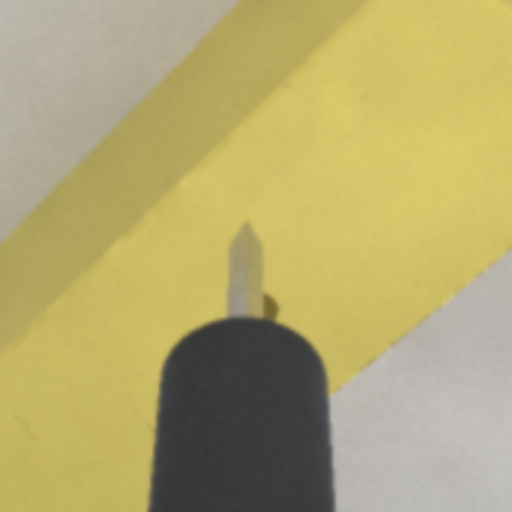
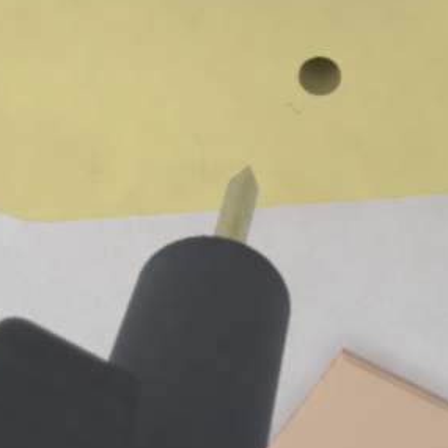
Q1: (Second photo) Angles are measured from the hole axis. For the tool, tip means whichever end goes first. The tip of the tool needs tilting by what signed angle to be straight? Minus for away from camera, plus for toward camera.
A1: +1.6°

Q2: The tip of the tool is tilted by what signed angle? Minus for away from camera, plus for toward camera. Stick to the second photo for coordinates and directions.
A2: -1.6°

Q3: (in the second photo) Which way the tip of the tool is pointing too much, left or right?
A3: It points too much to the right.

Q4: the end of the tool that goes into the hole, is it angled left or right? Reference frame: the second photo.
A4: right

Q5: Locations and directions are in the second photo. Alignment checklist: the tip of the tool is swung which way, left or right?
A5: right

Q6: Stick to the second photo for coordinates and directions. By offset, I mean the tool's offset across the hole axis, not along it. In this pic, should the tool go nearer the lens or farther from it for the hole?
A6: Nearer

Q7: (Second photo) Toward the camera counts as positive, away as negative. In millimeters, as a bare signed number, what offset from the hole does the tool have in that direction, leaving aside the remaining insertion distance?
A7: -8.4

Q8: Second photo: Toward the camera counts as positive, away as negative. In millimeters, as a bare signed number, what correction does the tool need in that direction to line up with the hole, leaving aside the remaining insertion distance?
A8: 8.4

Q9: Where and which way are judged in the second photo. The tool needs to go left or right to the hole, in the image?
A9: Right
